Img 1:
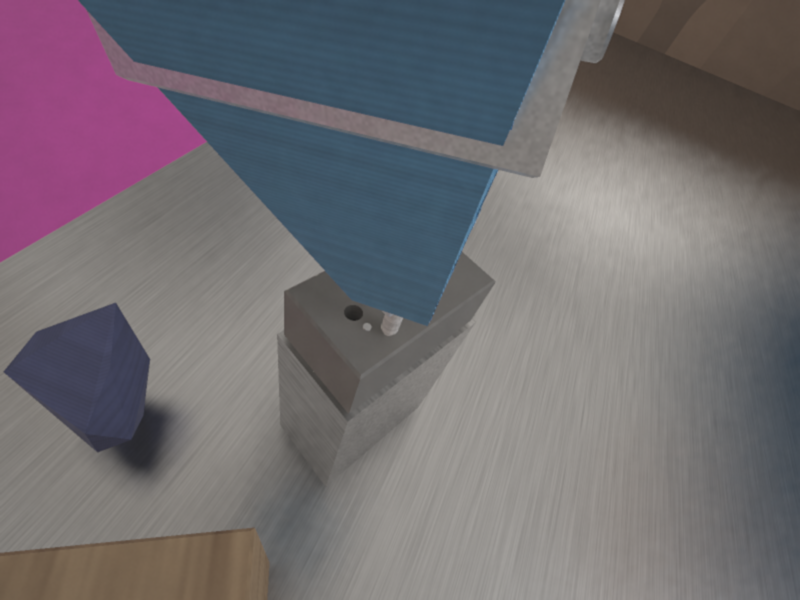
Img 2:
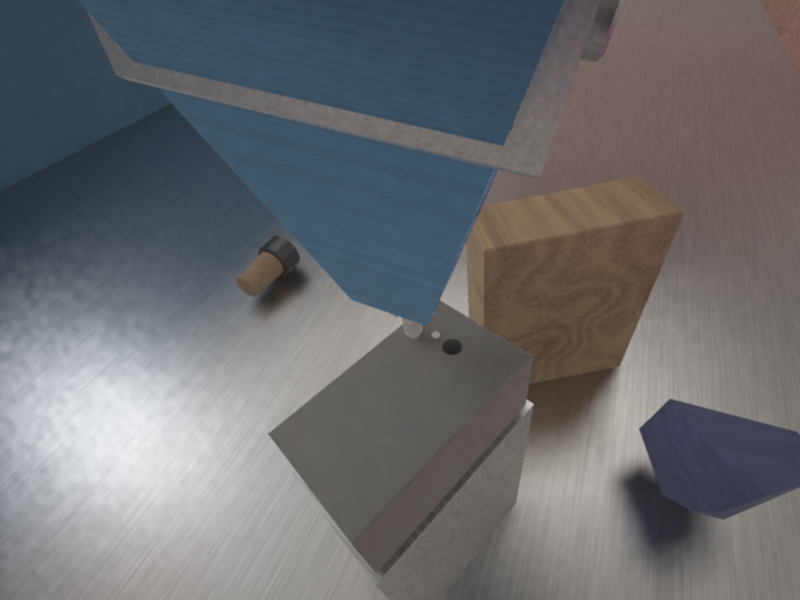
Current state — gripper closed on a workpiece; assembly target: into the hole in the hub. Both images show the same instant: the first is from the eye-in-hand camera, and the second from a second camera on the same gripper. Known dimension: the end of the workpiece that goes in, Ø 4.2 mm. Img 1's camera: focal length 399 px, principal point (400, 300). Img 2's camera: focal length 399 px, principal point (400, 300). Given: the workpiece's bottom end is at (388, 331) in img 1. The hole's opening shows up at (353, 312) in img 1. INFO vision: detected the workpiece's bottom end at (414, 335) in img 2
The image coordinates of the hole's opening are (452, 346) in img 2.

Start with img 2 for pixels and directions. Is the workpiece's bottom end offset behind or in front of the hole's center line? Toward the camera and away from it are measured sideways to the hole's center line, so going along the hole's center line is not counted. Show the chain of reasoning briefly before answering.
Img 2: tip at (414, 335), hole at (452, 346)
Img 1: tip at (388, 331), hole at (353, 312)
Let g be the gap along the axis, d the offset away from img 2's camera, and s the offset to the right in img 2
s ≈ -8.5 mm
In img 2 it looks 3.4 mm out along the axis: 0.61 g + 0.79 d + 0.06 s = 3.4
In img 1 it looks -2.7 mm out along the axis: 0.58 g - 0.81 d - 0.13 s = -2.7
Solving: g = 0.2 mm, d = 4.8 mm
Answer: behind
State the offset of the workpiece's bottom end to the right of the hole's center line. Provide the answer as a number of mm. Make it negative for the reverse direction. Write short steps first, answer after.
Tip at (414, 335), hole at (452, 346)
Gap along the axis ≈ 0.2 mm
Pushed straight in, it lands at (414, 335)
Its miss has a component of 35.9 px to the left
Scale that way ≈ 4.23 px/mm
Offset = 35.9 / 4.23 = 8.5 mm
Answer: -8.5
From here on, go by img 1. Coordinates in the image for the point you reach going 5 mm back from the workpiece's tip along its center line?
(392, 320)
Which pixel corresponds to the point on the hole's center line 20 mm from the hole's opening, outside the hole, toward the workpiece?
(366, 258)
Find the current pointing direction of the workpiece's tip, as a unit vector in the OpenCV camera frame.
[-0.23, 0.61, 0.76]
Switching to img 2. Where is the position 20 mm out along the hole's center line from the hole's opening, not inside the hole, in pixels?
(447, 284)
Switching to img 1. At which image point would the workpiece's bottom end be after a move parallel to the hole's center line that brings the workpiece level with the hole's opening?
(387, 332)
